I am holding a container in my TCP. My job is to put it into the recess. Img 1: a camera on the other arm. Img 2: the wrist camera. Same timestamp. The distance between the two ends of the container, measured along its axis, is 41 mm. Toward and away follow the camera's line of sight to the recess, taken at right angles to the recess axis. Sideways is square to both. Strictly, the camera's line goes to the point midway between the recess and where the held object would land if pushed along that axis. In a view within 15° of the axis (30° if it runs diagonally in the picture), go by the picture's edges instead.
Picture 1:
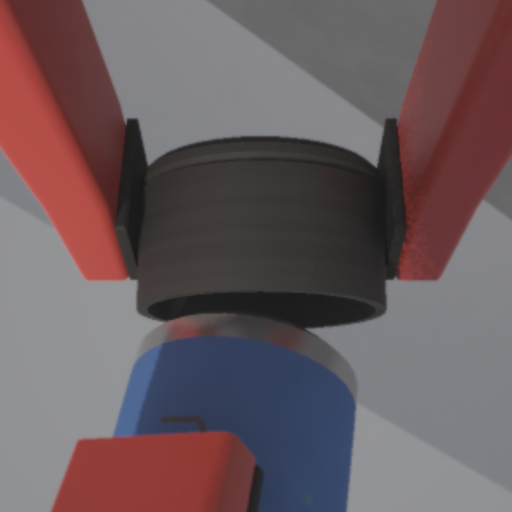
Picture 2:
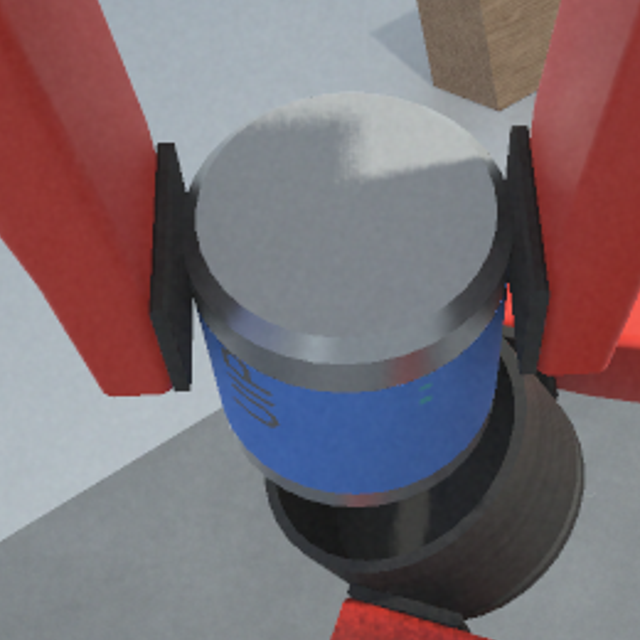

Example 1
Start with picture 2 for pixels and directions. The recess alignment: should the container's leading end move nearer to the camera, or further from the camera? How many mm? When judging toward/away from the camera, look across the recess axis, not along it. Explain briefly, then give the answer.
Picture 2: leading end at (358, 389), recess at (389, 432)
Picture 1: leading end at (248, 367), recess at (261, 312)
Let g be the gap along the axis, d the offset away from picture 2's camera, and s the offset downward in picture 2
s ≈ -1.6 mm
In picture 2 it looks 7.1 mm out along the axis: 0.62 g + 0.78 d + 0.01 s = 7.1
In picture 1 it looks 9.2 mm out along the axis: 0.99 g + 0.14 d + 0.08 s = 9.2
Solving: g = 9.2 mm, d = 1.8 mm
Answer: 1.8 mm nearer

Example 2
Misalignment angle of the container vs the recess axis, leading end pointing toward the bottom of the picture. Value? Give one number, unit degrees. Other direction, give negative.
19

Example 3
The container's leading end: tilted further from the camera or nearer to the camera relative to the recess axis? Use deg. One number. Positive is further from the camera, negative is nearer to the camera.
19
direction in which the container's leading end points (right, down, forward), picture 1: [0.14, -0.79, 0.60]
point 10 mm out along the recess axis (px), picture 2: (355, 401)
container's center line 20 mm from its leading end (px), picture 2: (353, 310)
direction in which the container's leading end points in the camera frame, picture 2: [0.02, 0.48, 0.88]
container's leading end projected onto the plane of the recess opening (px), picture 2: (389, 417)
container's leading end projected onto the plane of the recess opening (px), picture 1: (248, 313)
